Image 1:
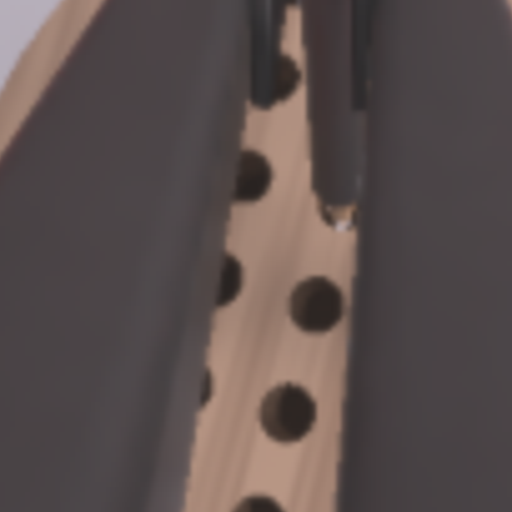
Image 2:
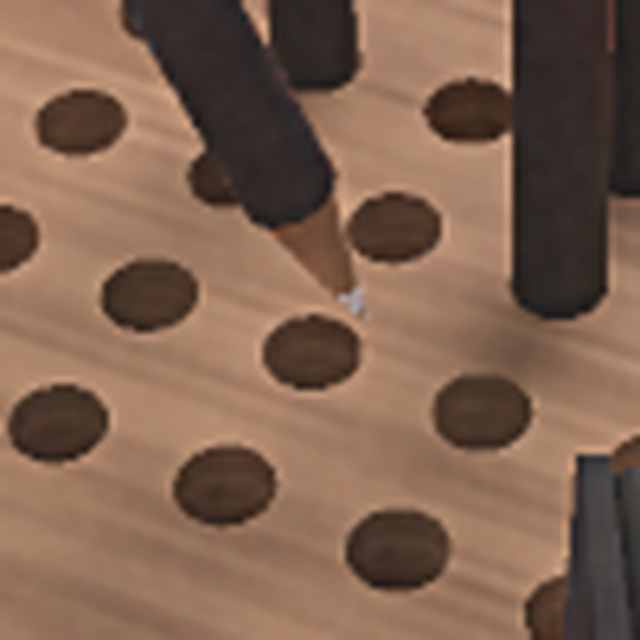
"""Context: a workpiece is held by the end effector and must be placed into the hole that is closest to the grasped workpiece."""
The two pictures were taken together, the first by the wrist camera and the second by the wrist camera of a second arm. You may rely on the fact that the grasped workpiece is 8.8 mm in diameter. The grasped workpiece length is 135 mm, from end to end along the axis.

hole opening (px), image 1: (343, 201)
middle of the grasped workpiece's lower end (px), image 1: (341, 228)
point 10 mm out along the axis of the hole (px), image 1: (341, 195)
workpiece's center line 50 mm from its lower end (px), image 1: (335, 66)
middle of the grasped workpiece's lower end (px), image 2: (361, 316)
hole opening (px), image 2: (312, 352)
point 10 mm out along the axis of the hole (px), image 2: (306, 279)
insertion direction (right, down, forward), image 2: [0.03, 0.66, 0.75]
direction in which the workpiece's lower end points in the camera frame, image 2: [0.38, 0.67, 0.63]
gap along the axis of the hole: 6.0 mm
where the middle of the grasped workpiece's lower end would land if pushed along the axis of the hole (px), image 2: (364, 359)
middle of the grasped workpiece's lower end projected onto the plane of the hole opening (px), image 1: (343, 231)
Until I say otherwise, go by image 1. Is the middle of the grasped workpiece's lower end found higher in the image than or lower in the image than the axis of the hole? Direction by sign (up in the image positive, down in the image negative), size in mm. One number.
-4.9
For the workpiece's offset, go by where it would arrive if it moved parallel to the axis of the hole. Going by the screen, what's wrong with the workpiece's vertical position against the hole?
It's low
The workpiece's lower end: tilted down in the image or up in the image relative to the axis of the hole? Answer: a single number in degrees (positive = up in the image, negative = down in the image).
-21
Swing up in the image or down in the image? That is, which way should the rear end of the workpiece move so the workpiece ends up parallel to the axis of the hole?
down
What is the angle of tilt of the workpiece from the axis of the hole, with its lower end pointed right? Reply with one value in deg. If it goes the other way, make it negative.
-1
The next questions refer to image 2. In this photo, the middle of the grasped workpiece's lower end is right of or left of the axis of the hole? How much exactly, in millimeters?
right, 4.7 mm
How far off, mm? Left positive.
-4.7 mm
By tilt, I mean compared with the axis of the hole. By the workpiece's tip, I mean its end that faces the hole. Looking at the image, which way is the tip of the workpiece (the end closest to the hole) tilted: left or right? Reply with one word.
right
